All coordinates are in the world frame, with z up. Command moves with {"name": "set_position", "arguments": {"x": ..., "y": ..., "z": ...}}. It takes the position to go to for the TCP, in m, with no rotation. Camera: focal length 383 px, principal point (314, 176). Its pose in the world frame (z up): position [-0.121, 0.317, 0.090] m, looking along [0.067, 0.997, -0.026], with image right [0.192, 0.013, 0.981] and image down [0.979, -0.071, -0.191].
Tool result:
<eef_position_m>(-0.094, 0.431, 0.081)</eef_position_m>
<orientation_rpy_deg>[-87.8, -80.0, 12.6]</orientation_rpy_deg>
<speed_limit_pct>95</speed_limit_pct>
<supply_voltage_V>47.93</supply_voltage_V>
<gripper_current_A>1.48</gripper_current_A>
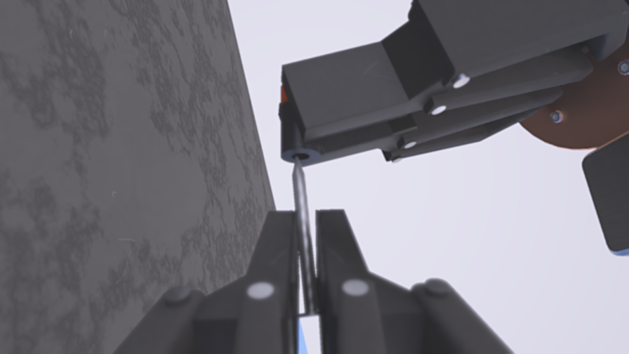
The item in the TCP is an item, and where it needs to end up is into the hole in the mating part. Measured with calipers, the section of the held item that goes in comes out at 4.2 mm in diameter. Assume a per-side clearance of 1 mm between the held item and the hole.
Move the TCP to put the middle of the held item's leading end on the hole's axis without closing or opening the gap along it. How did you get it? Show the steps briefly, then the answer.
Now at (-0.094, 0.431, 0.081)
Move by (0.000, 0.000, 0.001)
x: -0.094 + 0.000 = -0.094
y: 0.431 + 0.000 = 0.431
z: 0.081 + 0.001 = 0.082
Final answer: {"name": "set_position", "arguments": {"x": -0.094, "y": 0.431, "z": 0.082}}

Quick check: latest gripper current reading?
1.48 A
